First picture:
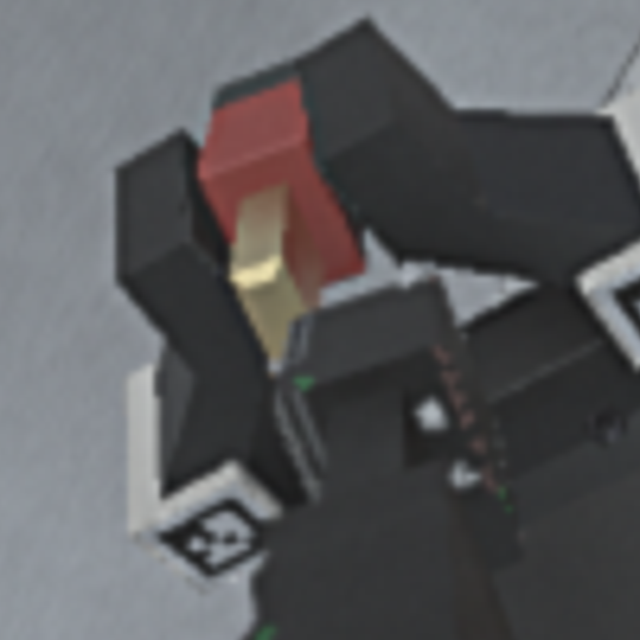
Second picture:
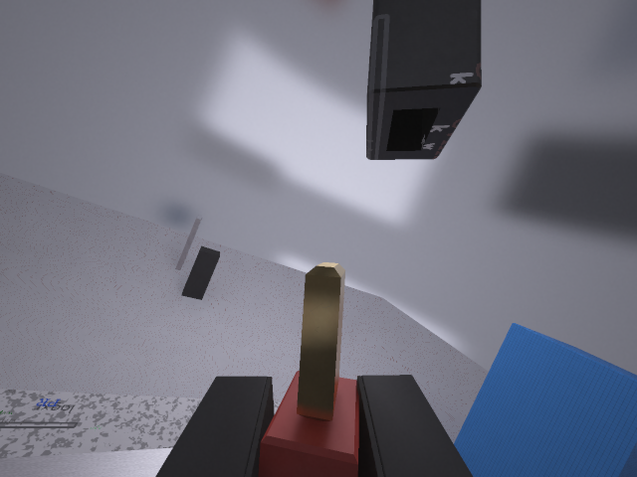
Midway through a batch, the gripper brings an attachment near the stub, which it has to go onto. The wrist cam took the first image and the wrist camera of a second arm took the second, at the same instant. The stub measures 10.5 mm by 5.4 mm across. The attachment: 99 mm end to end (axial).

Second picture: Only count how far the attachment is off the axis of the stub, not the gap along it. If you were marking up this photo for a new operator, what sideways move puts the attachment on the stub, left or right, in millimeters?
Left, 11.8 mm

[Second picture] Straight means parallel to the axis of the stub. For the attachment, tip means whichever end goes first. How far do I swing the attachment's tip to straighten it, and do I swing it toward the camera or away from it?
6.9°, away from the camera

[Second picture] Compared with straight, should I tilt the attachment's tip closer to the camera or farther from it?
Farther from the camera.
